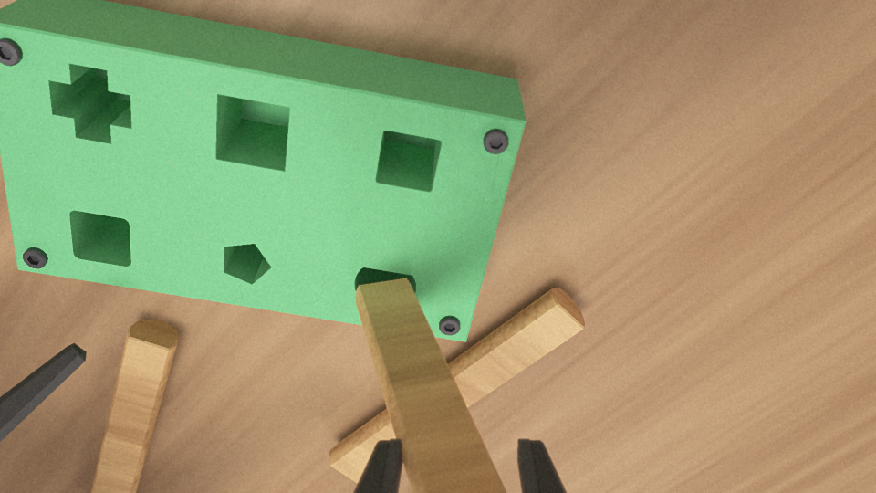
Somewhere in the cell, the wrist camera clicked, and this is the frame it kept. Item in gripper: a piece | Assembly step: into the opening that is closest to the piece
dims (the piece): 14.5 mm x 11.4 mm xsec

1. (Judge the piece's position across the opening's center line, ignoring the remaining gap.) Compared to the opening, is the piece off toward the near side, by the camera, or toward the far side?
Toward the far side, 1 mm.

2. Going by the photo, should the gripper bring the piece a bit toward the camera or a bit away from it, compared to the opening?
A bit toward the camera, 1 mm.

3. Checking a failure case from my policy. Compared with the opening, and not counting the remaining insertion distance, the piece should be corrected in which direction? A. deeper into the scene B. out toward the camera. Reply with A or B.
B

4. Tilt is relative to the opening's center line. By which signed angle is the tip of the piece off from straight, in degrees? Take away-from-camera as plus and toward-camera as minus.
+10°

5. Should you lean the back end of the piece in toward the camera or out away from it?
away

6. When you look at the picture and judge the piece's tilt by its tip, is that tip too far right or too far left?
The tip is too far left.

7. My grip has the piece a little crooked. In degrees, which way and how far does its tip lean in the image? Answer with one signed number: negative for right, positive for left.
14°

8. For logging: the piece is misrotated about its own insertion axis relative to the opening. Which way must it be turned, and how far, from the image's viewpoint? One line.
clockwise 12 degrees
